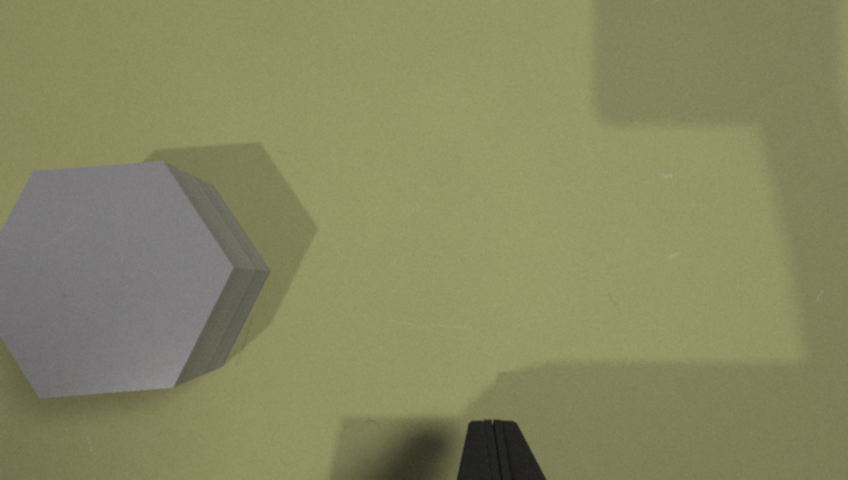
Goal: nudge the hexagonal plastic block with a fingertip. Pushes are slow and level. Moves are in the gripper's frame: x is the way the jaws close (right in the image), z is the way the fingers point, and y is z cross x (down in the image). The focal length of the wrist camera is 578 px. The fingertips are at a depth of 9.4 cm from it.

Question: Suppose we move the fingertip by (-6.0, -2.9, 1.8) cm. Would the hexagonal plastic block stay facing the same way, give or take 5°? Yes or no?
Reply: No

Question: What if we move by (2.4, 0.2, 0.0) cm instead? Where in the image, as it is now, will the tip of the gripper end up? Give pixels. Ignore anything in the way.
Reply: (636, 440)

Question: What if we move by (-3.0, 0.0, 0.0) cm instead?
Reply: (304, 428)

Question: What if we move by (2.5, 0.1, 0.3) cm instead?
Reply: (637, 422)

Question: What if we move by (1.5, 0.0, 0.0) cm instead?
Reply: (586, 430)
